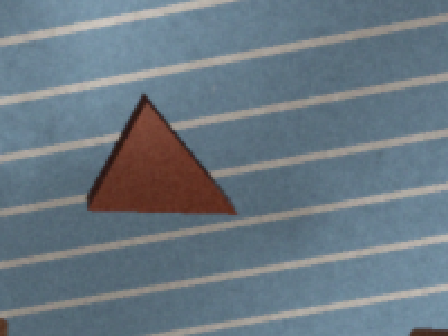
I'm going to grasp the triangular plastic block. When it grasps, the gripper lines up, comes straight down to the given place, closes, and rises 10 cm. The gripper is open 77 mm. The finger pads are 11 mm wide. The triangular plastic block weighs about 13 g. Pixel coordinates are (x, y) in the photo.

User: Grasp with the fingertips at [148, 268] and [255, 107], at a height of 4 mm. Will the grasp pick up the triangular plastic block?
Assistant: Yes.
